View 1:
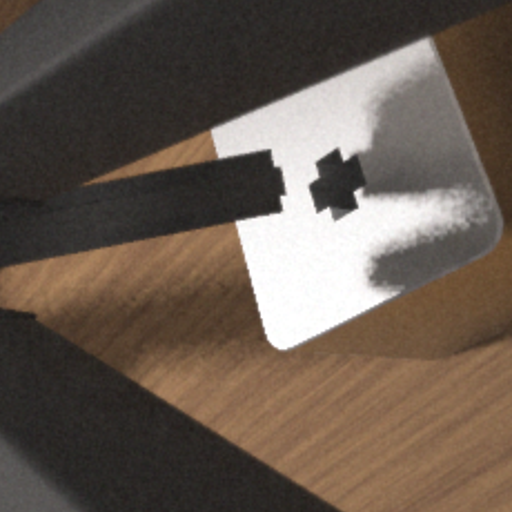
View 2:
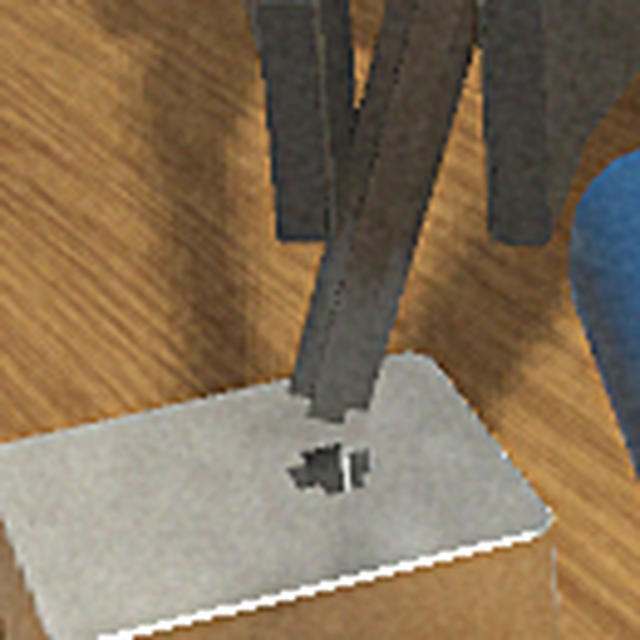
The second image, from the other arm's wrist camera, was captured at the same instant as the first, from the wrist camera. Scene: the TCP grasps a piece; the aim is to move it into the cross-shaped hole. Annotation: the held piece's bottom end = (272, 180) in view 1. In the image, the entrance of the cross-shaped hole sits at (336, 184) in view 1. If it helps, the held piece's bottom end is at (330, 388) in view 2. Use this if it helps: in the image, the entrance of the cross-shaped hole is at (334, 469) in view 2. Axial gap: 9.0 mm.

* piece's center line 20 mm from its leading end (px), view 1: (103, 213)
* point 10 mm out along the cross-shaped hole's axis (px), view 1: (270, 175)
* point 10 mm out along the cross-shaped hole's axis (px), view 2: (325, 374)
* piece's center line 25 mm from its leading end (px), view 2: (377, 217)
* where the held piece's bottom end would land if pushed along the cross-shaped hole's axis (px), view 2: (338, 473)
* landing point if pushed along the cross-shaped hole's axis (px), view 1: (331, 188)
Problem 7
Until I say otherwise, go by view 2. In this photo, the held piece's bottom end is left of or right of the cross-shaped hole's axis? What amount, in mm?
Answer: 0.3 mm right
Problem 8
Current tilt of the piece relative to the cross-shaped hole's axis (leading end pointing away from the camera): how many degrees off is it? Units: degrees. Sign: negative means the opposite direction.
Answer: 25.4
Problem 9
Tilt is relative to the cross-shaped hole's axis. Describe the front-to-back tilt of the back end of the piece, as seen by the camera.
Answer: Leaning toward the camera
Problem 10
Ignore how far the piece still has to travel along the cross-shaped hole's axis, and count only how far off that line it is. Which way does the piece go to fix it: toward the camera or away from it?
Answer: Away from the camera, 0.8 mm.
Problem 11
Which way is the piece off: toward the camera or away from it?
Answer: Toward the camera, 0.8 mm.
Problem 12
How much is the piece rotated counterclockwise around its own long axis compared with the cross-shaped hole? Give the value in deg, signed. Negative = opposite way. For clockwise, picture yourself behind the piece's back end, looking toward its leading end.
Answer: -25.9
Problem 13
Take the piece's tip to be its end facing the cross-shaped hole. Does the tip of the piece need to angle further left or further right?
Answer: Further right
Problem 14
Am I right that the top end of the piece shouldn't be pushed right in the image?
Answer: Yes
